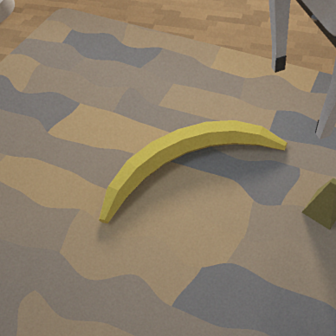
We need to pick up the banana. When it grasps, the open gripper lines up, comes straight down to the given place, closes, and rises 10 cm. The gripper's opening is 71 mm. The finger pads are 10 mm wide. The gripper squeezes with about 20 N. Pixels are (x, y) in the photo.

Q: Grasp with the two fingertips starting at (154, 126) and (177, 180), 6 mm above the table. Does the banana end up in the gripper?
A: Yes.
